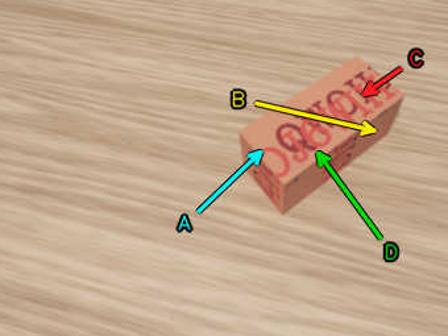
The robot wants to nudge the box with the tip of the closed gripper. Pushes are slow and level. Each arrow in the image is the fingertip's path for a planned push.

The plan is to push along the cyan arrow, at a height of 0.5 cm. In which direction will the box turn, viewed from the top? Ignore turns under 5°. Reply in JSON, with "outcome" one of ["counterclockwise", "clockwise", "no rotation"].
{"outcome": "clockwise"}
